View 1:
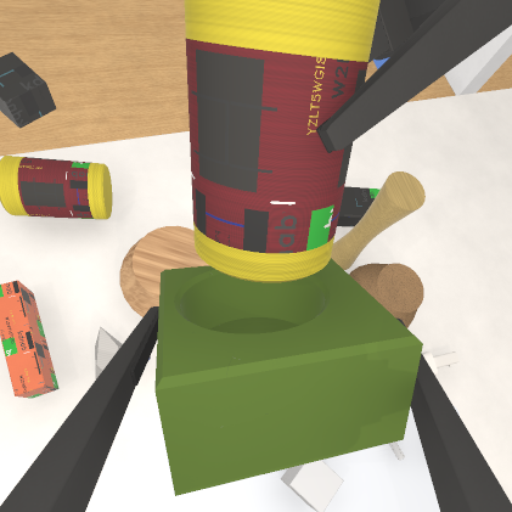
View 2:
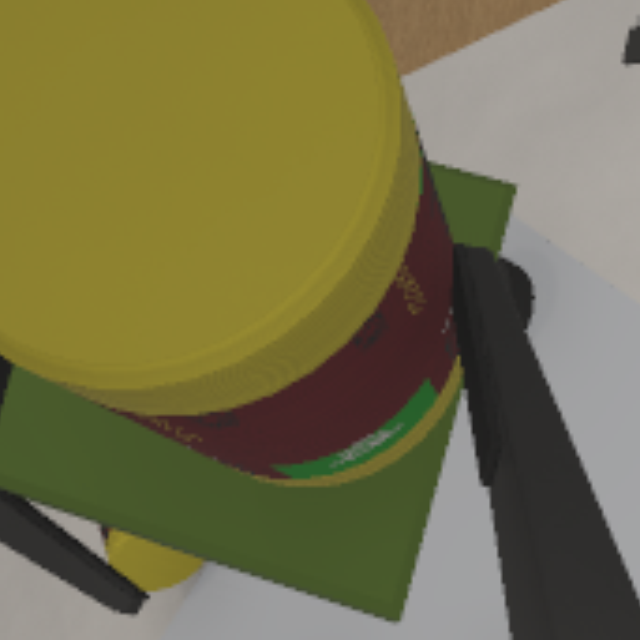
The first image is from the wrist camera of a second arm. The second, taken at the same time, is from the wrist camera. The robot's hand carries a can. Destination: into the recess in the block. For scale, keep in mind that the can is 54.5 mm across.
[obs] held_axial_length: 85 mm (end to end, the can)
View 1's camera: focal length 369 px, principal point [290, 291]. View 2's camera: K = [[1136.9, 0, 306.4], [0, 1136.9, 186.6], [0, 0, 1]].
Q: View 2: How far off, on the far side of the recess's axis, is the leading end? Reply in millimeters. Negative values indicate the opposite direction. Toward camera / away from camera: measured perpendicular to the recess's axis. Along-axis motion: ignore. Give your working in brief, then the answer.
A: View 2: leading end at [313, 326], recess at [287, 304]
View 1: leading end at [263, 248], recess at [253, 292]
Let g be the gap along the axis, d the offset away from view 2's camera, and s the offset to the right in view 2
s ≈ 3.7 mm
In view 2 it looks -4.8 mm out along the axis: 0.28 g + 0.96 d - 0.03 s = -4.8
In view 1 it looks 17.6 mm out along the axis: 0.9 g - 0.28 d + 0.34 s = 17.6
Solving: g = 15.3 mm, d = -9.3 mm
Answer: -9.3

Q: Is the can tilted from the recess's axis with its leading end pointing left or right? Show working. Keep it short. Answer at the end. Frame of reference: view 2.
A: Leading end at [313, 326]
50 mm back along its center line: [232, 233]
If it were straight, that would be at [295, 229]
The difference has a component of 62.4 px left
At about 7.59 px/mm, that's 62.4 / 7.59 = 8.2 mm
Its back end leans asin(8.2 / 50) = 9° that way, so its leading end points right
Answer: right

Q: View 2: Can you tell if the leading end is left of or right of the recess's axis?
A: right
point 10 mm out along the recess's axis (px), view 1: [252, 269]
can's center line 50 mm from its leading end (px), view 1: [274, 114]
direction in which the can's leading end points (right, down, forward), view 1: [-0.11, 0.82, 0.56]
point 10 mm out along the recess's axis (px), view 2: [283, 289]
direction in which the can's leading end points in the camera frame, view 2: [0.22, 0.36, 0.91]
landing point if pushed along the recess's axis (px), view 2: [316, 347]
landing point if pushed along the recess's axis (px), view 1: [264, 282]

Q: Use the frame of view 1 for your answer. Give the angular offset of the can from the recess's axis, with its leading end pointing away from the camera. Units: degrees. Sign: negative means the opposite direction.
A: 8

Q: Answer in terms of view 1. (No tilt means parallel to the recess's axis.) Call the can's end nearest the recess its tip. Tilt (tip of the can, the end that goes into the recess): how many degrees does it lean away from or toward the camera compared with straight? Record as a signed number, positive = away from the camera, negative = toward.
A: 8°

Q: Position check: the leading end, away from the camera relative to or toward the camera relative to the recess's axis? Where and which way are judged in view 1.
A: away

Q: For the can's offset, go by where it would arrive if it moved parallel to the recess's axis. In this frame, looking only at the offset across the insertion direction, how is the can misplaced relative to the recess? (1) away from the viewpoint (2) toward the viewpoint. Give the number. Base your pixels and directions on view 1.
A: 1

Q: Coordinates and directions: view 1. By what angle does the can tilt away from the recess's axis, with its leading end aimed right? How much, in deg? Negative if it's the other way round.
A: -5

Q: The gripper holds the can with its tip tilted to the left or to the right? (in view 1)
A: The tip is tilted to the left.
